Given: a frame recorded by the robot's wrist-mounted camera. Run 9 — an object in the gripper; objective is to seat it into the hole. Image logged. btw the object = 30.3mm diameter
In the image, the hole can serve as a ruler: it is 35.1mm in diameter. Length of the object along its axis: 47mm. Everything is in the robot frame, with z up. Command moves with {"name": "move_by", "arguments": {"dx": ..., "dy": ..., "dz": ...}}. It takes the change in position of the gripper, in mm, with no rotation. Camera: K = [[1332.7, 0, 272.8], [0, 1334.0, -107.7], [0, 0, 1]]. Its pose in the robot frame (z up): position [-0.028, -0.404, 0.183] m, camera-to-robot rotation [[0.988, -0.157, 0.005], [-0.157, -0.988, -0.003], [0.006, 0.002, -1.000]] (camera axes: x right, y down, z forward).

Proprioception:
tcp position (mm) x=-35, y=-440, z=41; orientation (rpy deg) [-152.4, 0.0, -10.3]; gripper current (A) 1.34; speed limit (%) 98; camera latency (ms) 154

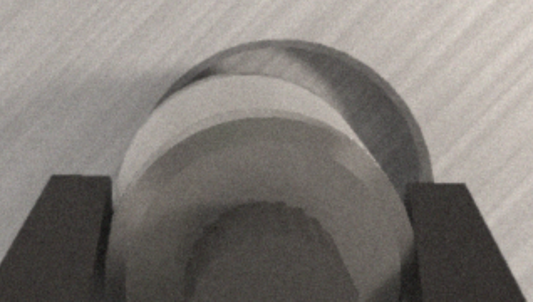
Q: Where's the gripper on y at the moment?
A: -440
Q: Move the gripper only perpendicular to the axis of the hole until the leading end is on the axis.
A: {"name": "move_by", "arguments": {"dx": 5, "dy": -1, "dz": 0}}
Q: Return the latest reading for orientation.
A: [-152.4, 0.0, -10.3]
